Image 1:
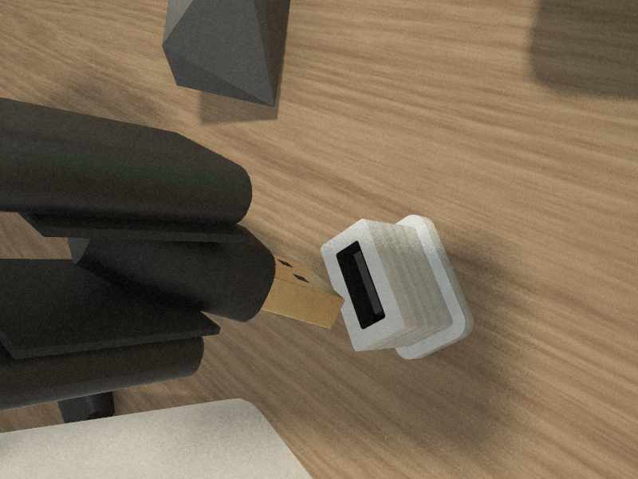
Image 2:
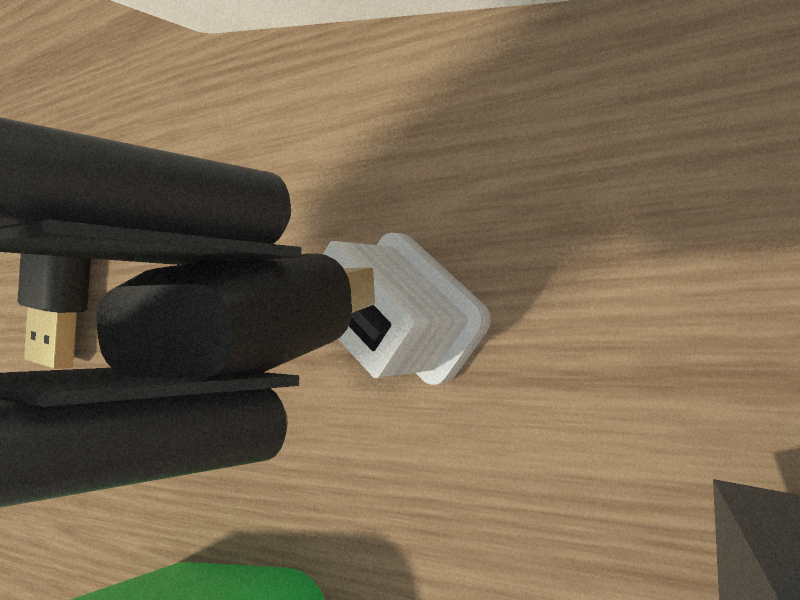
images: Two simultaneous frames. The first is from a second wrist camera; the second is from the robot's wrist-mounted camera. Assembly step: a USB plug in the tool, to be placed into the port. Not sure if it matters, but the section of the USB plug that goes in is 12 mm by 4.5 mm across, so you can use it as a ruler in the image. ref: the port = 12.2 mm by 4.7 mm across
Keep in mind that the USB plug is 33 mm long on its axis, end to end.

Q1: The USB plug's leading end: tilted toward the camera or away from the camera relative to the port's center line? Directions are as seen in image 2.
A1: Away
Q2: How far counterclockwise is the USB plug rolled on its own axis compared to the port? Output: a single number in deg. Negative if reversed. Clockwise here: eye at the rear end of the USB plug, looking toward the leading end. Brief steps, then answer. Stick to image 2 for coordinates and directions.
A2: Across its leading end, its midline runs from (327, 268) to (329, 305)
Matched to the port, that would run from (338, 272) to (319, 301)
So it's rolled about 39° counterclockwise
So: 39
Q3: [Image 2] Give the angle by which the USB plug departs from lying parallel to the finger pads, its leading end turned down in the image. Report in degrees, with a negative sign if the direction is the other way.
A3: -9
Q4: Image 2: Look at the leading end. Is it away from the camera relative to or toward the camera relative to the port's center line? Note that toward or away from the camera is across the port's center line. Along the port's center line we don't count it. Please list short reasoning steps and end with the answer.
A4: Image 2: leading end at (328, 287), port at (353, 308)
Image 1: leading end at (319, 296), port at (359, 284)
Let g be the gap along the axis, d the offset away from image 2's camera, and s the offset downward in image 2
s ≈ -2.6 mm
In image 2 it looks 3.0 mm out along the axis: 0.63 g + 0.77 d + 0.02 s = 3.0
In image 1 it looks 5.6 mm out along the axis: 0.62 g - 0.71 d - 0.33 s = 5.6
Solving: g = 6.3 mm, d = -1.2 mm
So: Toward
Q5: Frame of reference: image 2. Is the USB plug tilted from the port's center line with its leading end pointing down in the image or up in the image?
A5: Up
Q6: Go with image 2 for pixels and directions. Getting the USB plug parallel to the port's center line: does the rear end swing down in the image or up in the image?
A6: Up
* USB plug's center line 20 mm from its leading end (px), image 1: (189, 254)
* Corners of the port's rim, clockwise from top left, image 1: (335, 254), (357, 239), (386, 317), (361, 330)
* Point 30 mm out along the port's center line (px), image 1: (187, 278)
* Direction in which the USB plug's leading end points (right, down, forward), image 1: [0.79, 0.30, 0.53]
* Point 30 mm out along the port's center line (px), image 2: (156, 310)
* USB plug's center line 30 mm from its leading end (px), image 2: (184, 325)
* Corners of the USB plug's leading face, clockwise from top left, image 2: (282, 270), (373, 266), (376, 304), (285, 306)
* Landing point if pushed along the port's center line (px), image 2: (360, 287)
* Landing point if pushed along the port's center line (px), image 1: (347, 296)
